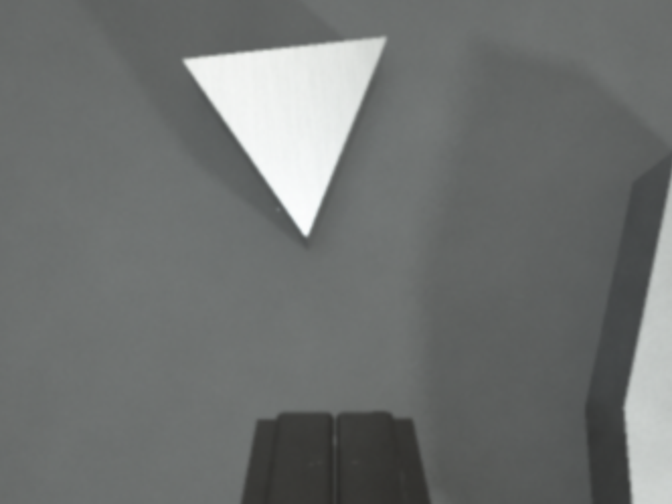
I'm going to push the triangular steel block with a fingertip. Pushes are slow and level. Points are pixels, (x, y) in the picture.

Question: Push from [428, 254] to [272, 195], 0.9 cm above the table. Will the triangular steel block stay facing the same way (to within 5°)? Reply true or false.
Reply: false
